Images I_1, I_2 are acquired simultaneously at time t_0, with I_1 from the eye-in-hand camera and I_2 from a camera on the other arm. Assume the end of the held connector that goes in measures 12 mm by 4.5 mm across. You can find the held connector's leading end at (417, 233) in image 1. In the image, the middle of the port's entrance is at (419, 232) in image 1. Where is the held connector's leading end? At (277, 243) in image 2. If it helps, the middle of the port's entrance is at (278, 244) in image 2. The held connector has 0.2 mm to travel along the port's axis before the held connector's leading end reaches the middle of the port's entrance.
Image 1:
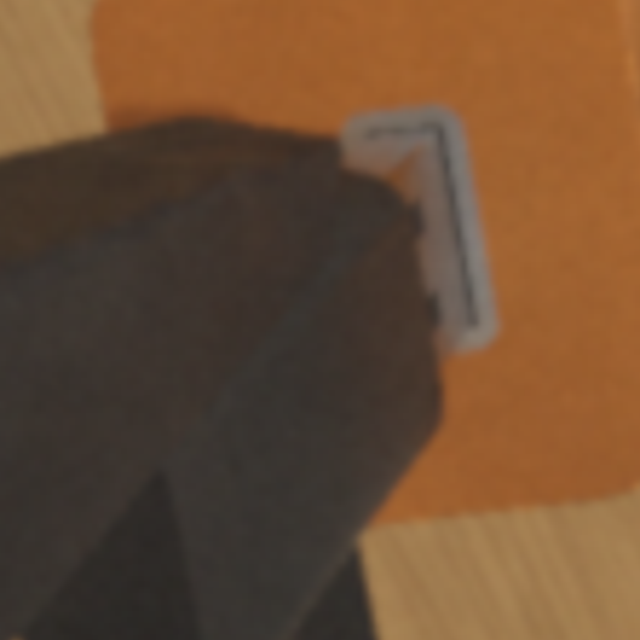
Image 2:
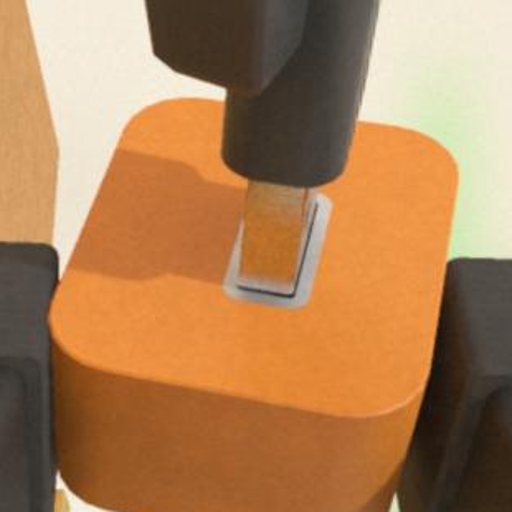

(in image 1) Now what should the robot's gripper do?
It's lined up and straight, so slide it straight in.
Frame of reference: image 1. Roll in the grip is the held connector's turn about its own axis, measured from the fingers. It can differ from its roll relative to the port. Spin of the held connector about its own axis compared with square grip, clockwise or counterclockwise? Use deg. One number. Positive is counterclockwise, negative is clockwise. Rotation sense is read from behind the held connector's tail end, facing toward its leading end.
15
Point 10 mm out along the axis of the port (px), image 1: (361, 298)
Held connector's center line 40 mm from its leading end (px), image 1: (124, 562)
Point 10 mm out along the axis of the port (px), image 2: (291, 147)
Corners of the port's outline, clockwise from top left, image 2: (264, 193), (319, 202), (294, 299), (236, 289)
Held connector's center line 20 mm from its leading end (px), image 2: (305, 31)
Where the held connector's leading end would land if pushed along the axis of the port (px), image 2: (277, 244)
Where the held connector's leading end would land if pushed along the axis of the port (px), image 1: (418, 232)
